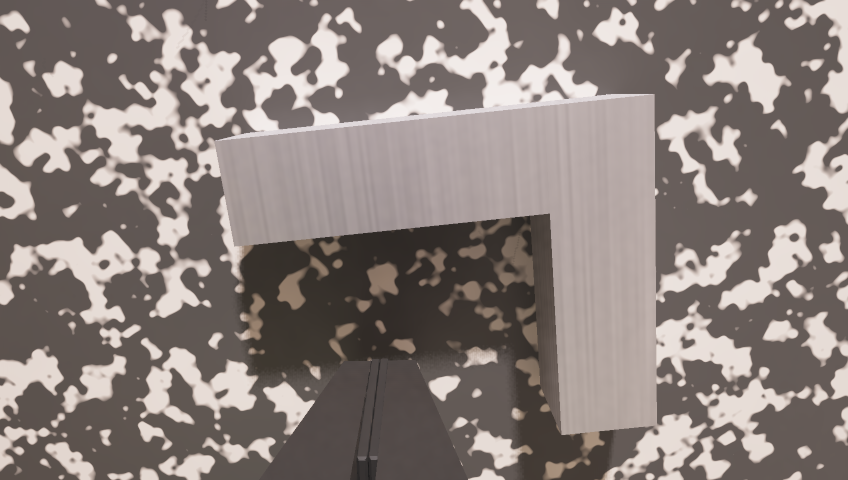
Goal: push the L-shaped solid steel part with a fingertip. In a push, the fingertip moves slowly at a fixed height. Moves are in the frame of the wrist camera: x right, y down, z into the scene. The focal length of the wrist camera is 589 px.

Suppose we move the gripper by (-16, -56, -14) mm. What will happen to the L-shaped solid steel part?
It slides, and turns clockwise by about 25° (seen from above).

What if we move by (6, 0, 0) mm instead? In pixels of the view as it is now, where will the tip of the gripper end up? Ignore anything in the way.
(404, 377)

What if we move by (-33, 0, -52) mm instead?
(159, 449)
